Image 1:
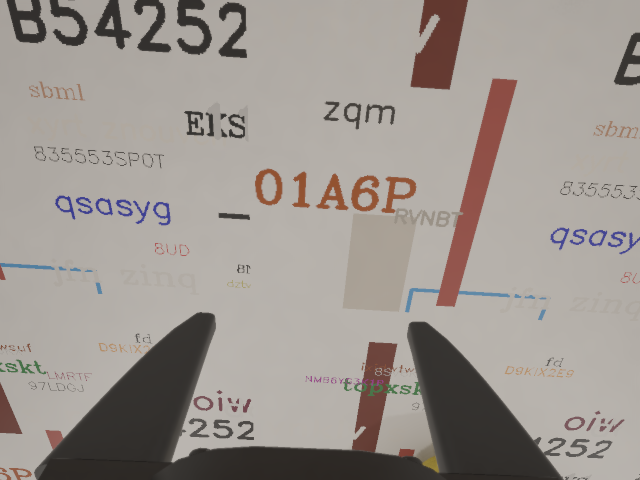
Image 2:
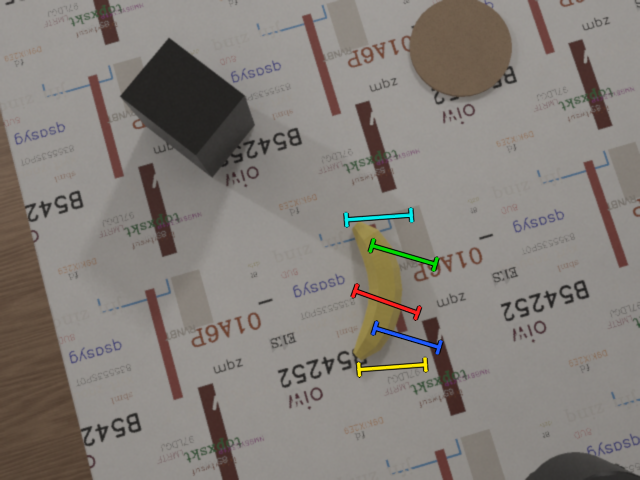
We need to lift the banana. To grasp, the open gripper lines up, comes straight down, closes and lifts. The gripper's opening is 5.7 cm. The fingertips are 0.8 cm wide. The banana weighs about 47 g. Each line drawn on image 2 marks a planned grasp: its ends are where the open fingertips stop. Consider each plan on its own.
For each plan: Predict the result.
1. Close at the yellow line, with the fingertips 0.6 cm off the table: The fingers miss it, and close on air.
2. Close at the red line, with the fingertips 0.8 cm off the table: It's held firmly, and lifts cleanly.
